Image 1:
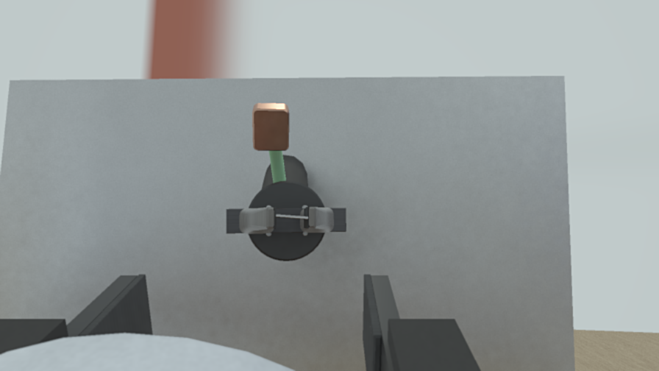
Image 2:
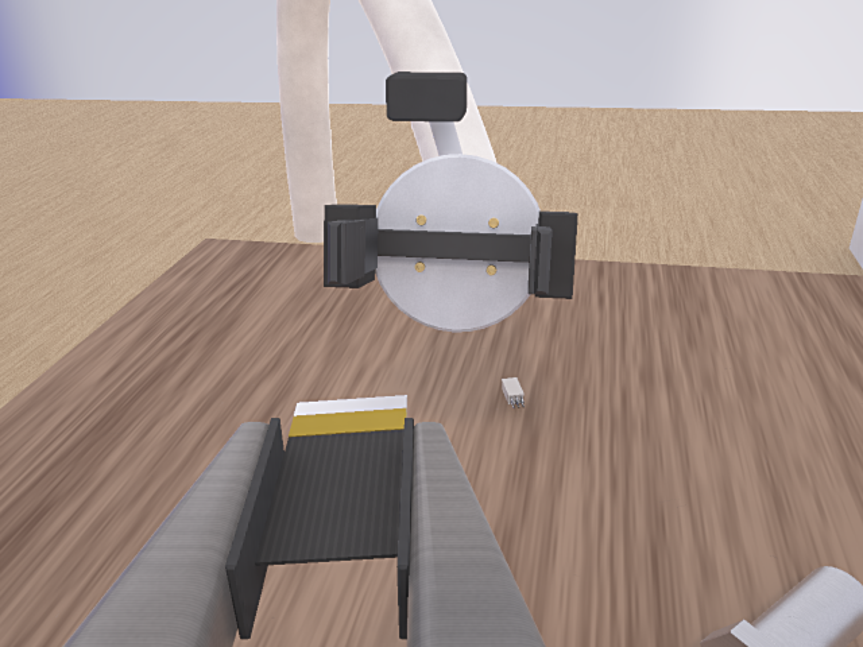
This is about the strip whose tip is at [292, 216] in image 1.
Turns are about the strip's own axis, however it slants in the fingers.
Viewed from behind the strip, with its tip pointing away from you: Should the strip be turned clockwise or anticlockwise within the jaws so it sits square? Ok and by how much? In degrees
clockwise, 5 degrees
